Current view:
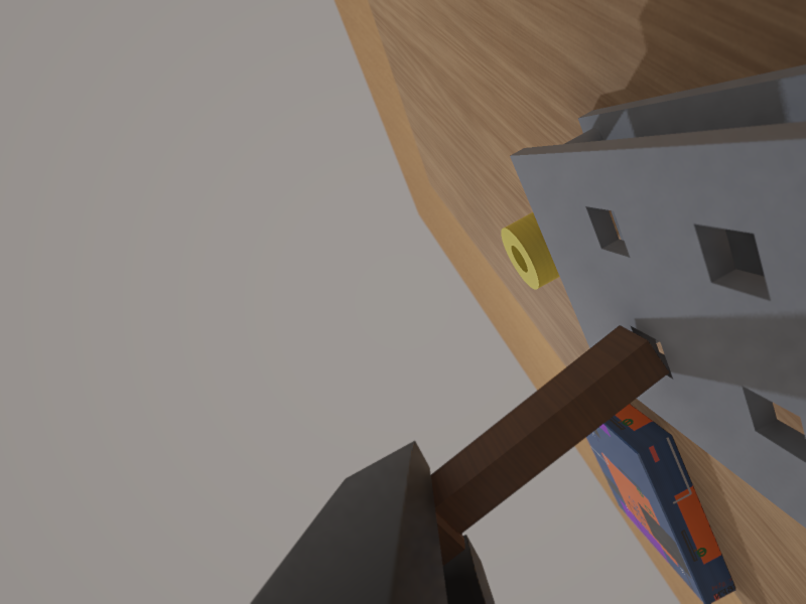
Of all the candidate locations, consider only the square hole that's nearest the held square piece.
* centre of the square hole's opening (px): (651, 351)
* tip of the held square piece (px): (644, 347)
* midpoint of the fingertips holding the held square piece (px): (412, 520)
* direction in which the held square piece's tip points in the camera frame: [0.77, -0.64, -0.07]
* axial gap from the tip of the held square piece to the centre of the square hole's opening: 1.1 mm
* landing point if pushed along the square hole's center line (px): (648, 345)
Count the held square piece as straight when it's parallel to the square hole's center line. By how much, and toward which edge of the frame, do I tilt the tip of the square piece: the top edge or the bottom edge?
9° toward the bottom edge
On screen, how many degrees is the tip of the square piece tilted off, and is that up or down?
9°, up
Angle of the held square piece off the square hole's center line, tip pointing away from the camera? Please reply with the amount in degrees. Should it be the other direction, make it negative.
-7
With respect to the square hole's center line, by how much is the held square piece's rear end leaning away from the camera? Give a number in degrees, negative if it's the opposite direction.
7
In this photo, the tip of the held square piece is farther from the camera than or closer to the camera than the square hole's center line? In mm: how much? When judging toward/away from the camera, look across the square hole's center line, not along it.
closer, 0.9 mm
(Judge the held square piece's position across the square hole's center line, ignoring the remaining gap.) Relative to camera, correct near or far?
Far
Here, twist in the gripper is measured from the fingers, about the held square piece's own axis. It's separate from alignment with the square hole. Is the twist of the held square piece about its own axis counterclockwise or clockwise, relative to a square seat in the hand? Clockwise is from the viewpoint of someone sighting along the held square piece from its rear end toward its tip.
clockwise
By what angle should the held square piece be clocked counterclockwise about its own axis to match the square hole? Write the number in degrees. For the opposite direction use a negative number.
0
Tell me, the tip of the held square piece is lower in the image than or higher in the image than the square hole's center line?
higher
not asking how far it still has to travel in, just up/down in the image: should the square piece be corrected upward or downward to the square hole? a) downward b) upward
a
